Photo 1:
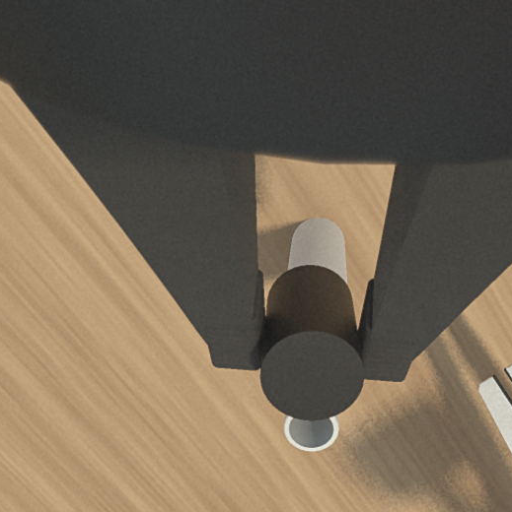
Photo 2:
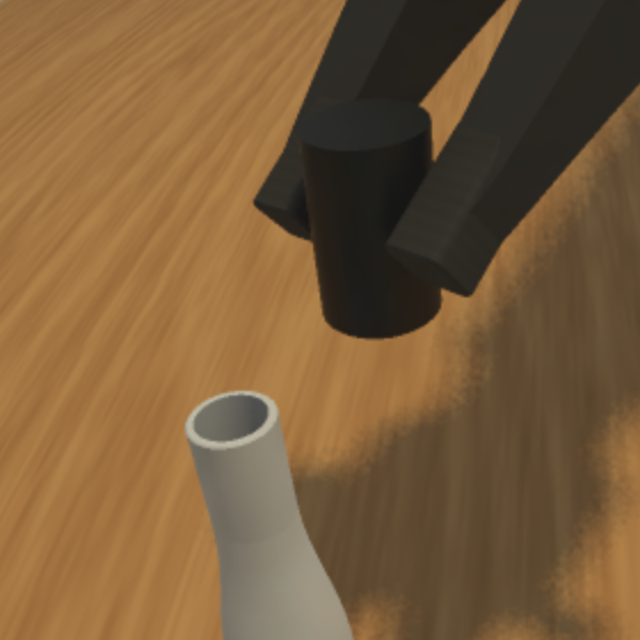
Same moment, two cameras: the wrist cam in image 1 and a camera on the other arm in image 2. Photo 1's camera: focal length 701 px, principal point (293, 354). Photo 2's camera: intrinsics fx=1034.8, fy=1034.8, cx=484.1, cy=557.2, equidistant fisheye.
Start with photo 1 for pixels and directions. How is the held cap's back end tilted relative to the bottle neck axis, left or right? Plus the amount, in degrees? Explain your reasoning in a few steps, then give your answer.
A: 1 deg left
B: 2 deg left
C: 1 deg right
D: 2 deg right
Leading end at (309, 304)
20 mm back along its center line: (311, 352)
If it were straight, that would be at (307, 349)
The difference has a component of 4.4 px right
At about 5.74 px/mm, that's 4.4 / 5.74 = 0.8 mm
Its back end leans asin(0.8 / 20) = 2° that way, so its leading end points left
Answer: D

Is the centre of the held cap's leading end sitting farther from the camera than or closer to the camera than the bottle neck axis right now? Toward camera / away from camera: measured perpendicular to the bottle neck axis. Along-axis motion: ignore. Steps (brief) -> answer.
Photo 1: leading end at (309, 304), bottle neck at (311, 429)
Photo 2: leading end at (382, 306), bottle neck at (230, 417)
Let g be the gap along the axis, d the offset away from photo 1's camera, and s the offset to the right in photo 1
s ≈ -1.5 mm
In photo 1 it looks -24.8 mm out along the axis: 0.55 g + 0.83 d + 0.01 s = -24.8
In photo 2 it looks 10.5 mm out along the axis: 0.82 g - 0.31 d - 0.48 s = 10.5
Solving: g = 0.5 mm, d = -30.2 mm
Answer: Closer

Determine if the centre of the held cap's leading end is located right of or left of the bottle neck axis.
Left

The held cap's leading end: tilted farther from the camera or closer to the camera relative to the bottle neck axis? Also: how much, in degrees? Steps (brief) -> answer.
If it were straight, the held cap would be seen about 23° from end-on
It's seen about 25° from end-on
Its back end leans 25 - 23 = 2° farther from the camera, so its leading end points closer to the camera
Answer: 2 deg closer
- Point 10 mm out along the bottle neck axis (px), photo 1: (310, 456)
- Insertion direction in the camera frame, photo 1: [0.04, -0.46, 0.89]
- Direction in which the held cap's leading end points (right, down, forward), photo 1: [0.01, -0.48, 0.88]
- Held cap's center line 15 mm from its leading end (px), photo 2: (372, 214)
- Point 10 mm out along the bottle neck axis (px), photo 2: (215, 352)
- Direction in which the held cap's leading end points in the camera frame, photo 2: [0.02, 0.68, 0.73]
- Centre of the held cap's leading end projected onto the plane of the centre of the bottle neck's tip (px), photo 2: (382, 309)
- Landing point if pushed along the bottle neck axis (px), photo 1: (309, 303)
